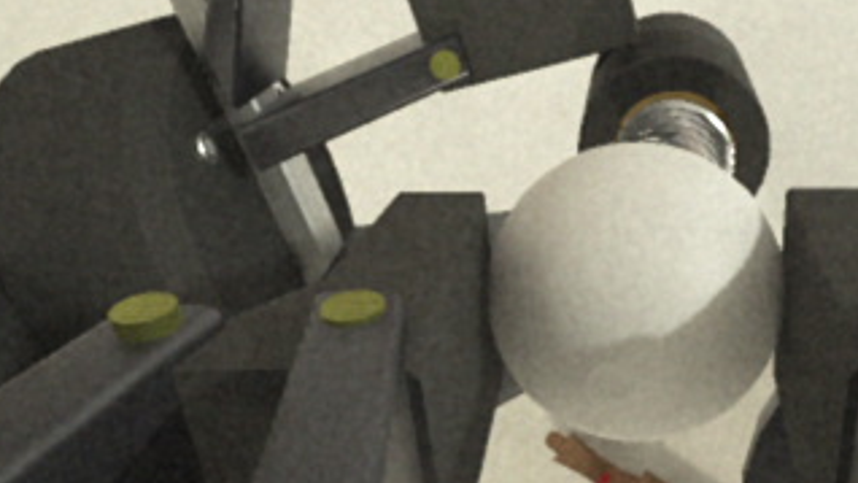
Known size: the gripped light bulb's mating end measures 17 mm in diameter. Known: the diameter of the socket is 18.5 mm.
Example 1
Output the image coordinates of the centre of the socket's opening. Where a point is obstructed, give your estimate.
(674, 152)
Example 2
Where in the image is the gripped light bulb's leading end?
(675, 153)
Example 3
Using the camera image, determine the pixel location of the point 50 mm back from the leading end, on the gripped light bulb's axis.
(616, 367)
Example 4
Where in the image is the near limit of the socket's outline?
(668, 91)
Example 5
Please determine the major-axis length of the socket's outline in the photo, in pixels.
122 px
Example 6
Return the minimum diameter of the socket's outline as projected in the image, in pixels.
117 px
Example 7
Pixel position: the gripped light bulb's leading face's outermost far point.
(680, 202)
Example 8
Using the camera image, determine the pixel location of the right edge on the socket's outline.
(735, 145)
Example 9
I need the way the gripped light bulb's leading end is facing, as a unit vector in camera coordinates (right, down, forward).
[0.13, -0.55, 0.83]
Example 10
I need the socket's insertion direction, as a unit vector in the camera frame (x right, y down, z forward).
[-0.01, -0.47, 0.88]
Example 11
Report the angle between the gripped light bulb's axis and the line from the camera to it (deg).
24.6°
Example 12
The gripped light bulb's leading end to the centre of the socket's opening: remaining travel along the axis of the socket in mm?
9.2 mm
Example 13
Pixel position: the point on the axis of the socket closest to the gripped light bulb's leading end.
(676, 172)
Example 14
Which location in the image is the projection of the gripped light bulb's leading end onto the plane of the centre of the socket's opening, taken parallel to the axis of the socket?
(673, 134)
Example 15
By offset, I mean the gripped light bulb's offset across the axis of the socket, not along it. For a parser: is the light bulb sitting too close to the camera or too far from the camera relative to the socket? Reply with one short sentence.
It is too close to the camera.
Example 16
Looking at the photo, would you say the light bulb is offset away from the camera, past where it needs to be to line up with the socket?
No
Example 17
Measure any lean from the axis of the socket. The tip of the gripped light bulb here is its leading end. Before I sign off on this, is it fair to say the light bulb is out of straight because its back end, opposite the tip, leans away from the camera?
Yes
